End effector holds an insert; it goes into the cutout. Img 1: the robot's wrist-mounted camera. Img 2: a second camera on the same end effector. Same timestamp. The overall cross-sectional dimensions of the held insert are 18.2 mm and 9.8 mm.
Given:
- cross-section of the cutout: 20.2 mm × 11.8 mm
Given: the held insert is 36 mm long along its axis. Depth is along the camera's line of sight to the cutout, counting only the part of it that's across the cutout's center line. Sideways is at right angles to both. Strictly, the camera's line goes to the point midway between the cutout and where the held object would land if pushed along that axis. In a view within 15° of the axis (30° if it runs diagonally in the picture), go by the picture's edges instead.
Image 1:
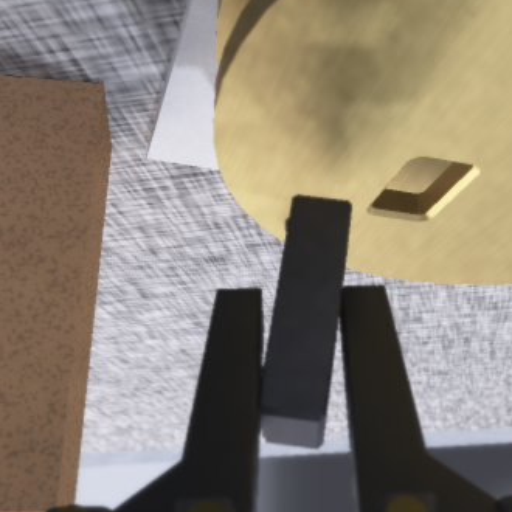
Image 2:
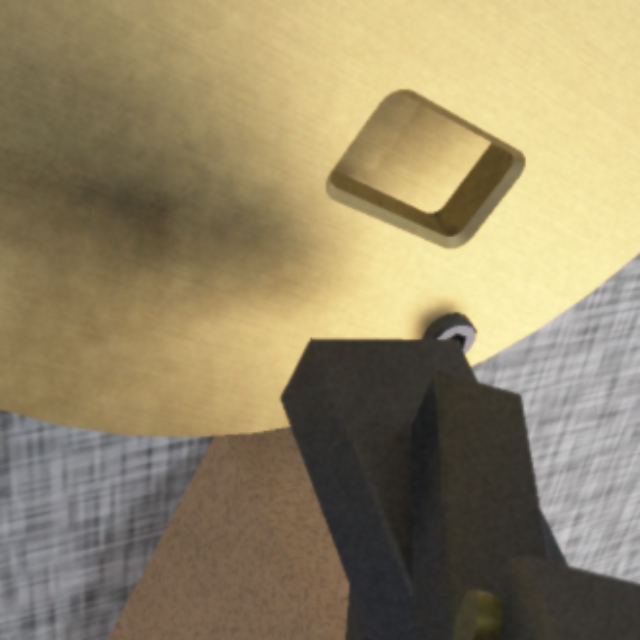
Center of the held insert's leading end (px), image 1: (322, 222)
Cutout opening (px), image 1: (420, 191)
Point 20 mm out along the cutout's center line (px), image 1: (430, 293)
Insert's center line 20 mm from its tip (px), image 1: (306, 330)
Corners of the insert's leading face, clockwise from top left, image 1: (297, 193), (348, 199), (343, 248), (298, 242)
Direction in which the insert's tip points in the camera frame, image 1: [0.13, -0.87, 0.47]
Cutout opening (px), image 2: (429, 174)
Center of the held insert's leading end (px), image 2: (367, 363)
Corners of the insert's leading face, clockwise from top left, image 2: (310, 336), (448, 337), (418, 387), (284, 389)
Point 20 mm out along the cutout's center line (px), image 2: (525, 289)
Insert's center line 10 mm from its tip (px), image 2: (399, 436)
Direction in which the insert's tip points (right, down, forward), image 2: [-0.36, -0.76, 0.53]
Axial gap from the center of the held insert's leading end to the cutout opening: 8.6 mm
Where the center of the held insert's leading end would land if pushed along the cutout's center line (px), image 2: (335, 313)
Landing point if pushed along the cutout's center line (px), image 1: (320, 178)

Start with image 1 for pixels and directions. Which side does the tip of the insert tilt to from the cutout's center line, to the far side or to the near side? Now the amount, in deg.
4° to the far side

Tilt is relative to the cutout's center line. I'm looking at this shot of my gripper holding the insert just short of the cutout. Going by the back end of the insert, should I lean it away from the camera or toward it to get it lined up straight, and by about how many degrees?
Away from the camera, 4°

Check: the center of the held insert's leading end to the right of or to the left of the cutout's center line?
Left

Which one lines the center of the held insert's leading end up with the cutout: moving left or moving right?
Right

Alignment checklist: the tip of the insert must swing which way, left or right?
left

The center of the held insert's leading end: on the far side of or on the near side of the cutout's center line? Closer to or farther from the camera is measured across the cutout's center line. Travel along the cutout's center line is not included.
Near side

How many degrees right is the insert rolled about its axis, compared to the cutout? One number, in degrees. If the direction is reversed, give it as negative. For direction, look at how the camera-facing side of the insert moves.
-19

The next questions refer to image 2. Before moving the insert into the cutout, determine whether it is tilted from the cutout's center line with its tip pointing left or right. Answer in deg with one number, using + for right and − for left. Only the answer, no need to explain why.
9

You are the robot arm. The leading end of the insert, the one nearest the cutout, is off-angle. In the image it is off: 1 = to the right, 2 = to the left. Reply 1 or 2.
1

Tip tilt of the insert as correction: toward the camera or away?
As correction, the tip should be tilted 4° away from the camera.

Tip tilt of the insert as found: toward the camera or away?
As found, the tip is tilted 4° toward the camera.
